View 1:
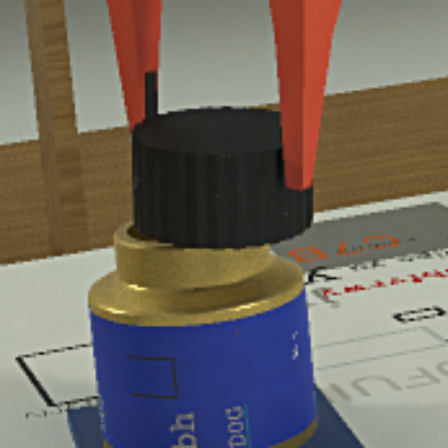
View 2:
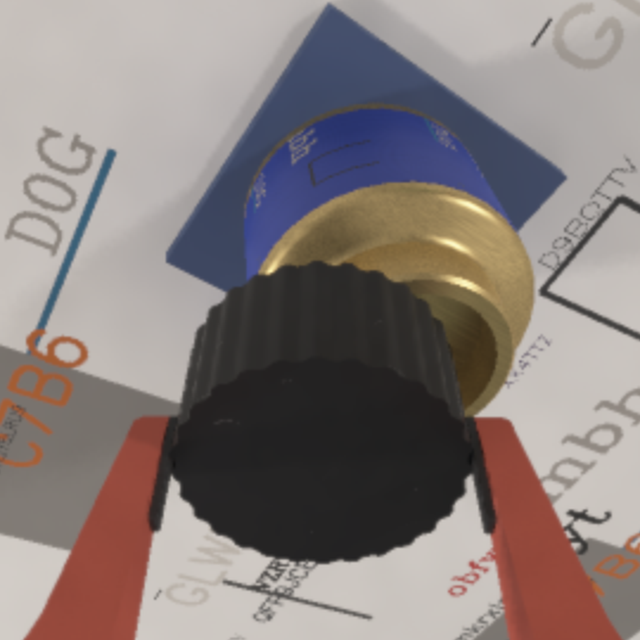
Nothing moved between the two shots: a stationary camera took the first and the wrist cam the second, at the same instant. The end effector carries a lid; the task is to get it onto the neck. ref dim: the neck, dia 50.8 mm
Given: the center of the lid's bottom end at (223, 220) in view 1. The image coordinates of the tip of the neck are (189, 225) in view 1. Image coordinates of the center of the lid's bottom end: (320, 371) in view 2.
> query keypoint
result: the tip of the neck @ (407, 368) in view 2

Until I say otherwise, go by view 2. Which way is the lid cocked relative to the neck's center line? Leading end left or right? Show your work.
Leading end at (320, 371)
20 mm back along its center line: (320, 436)
If it were straight, that would be at (330, 435)
The difference has a component of 10.2 px left
At about 4.98 px/mm, that's 10.2 / 4.98 = 2.0 mm
Its back end leans asin(2.0 / 20) = 6° that way, so its leading end points right
Final answer: right
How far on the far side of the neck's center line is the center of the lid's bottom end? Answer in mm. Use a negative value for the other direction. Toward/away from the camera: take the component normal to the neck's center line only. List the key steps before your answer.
View 2: leading end at (320, 371), neck at (407, 368)
View 1: leading end at (223, 220), neck at (189, 225)
Let g be the gap along the axis, d the offset away from view 2's camera, and s the offset to the right in view 2
s ≈ -19.2 mm
In view 2 it looks -4.7 mm out along the axis: 0.66 g + 0.75 d + 0.06 s = -4.7
In view 1 it looks 0.5 mm out along the axis: 0.97 g + 0.2 d + 0.14 s = 0.5
Solving: g = 5.2 mm, d = -9.3 mm
Final answer: -9.3
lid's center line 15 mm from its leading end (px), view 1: (222, 175)
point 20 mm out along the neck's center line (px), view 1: (183, 165)
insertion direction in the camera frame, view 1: [0.10, 0.99, 0.12]
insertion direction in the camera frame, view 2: [-0.07, -0.63, 0.77]
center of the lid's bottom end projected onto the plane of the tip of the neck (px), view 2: (318, 357)
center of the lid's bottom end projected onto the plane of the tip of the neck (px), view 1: (224, 236)
